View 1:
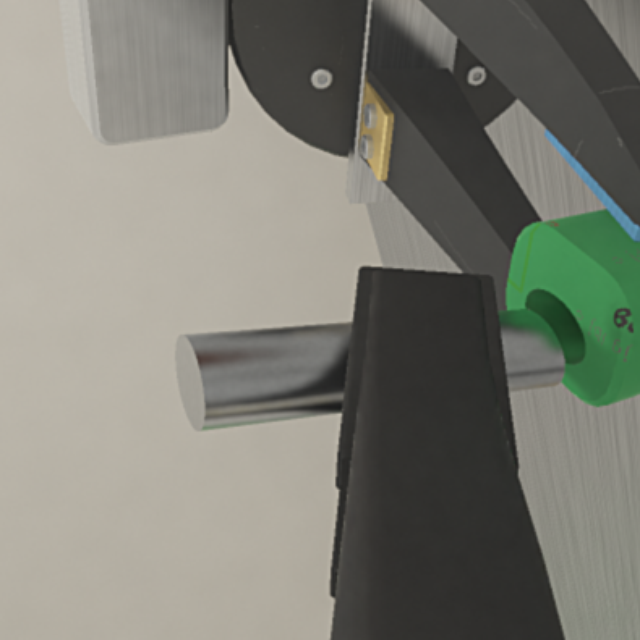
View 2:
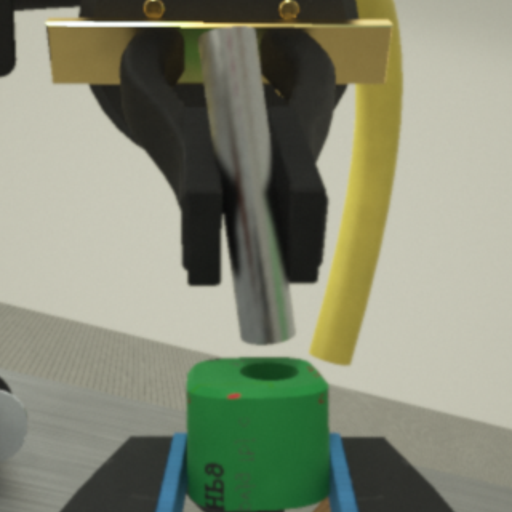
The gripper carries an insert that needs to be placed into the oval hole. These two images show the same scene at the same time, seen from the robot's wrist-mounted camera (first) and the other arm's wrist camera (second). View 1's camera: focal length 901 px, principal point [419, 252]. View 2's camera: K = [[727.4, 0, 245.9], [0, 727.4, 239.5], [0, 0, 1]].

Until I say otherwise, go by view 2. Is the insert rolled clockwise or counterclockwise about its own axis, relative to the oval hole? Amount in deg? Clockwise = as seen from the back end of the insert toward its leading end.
1° counterclockwise
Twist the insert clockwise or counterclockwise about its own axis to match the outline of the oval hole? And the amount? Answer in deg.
1° clockwise
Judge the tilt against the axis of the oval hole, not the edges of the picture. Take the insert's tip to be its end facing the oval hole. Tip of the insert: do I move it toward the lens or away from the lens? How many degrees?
Toward the lens, 5°
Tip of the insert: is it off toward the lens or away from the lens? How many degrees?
Away from the lens, 5°
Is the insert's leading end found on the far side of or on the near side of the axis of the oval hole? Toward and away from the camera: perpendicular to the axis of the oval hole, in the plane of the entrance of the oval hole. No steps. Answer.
far side
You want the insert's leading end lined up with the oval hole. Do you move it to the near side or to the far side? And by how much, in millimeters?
3 mm to the near side
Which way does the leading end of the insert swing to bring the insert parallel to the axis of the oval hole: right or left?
left
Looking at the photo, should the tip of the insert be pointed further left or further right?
It should be pointed further left.
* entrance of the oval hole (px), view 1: [554, 326]
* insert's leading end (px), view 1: [535, 347]
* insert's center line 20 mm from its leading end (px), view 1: [398, 360]
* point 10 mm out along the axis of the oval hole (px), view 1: [492, 342]
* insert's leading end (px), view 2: [268, 334]
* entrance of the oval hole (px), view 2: [269, 371]
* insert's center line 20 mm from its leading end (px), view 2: [249, 204]
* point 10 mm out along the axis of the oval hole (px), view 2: [268, 304]
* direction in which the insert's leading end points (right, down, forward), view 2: [0.14, 0.99, 0.10]
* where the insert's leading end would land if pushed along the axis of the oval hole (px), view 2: [268, 367]
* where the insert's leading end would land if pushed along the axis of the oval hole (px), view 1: [566, 338]
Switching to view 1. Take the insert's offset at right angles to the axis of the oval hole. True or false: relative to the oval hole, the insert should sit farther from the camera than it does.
True
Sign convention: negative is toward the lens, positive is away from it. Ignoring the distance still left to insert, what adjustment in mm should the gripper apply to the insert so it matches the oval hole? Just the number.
2
